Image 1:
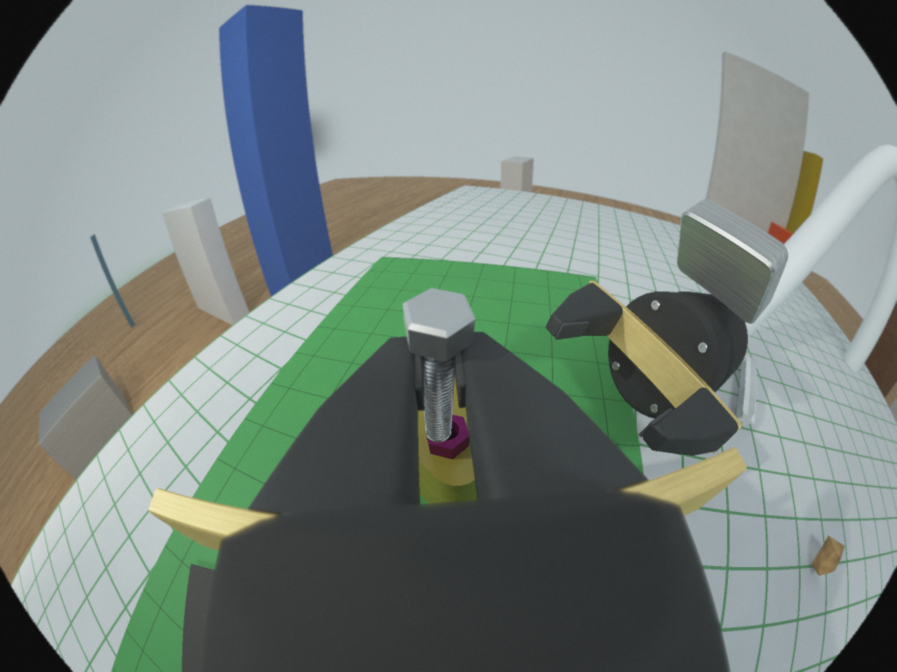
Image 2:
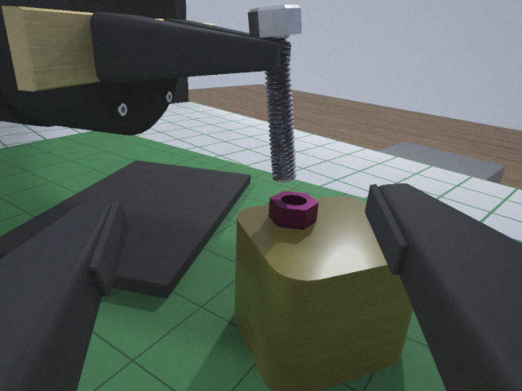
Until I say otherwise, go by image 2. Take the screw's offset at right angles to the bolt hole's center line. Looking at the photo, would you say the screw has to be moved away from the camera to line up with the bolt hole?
No
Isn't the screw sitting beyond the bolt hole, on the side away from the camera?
Yes
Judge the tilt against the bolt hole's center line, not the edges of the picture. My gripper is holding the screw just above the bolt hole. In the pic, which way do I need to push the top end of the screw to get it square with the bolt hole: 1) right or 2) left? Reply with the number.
1
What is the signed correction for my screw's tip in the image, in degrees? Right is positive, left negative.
-7°
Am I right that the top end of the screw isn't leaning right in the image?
Yes
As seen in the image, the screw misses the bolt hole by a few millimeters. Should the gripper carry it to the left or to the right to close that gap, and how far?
To the right, 4.6 mm
